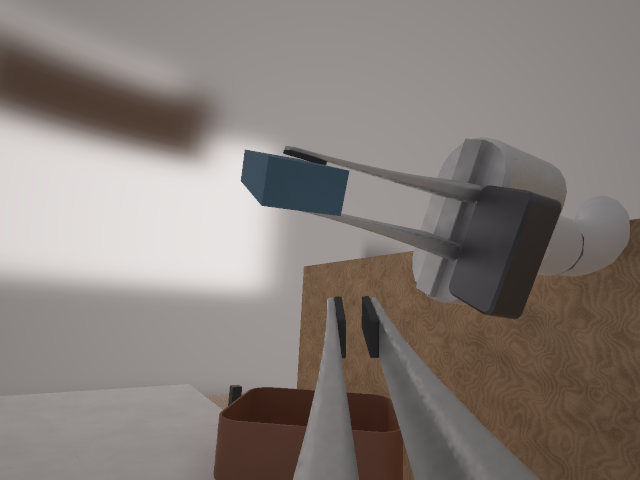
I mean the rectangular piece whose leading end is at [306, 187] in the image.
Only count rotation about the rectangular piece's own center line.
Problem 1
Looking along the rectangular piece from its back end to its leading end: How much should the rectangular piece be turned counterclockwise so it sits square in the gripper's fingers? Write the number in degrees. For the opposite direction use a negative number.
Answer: 5.6
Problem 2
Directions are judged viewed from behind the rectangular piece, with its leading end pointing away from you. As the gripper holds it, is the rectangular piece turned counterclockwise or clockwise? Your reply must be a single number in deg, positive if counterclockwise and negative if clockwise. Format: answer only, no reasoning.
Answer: -5.6
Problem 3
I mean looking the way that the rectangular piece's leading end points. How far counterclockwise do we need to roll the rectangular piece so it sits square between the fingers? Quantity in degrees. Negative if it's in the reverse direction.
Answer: 5.6
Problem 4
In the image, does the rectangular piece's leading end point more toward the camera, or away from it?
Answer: toward
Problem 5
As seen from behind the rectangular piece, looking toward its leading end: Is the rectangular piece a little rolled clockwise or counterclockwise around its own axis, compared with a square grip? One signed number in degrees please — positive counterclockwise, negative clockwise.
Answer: -5.6
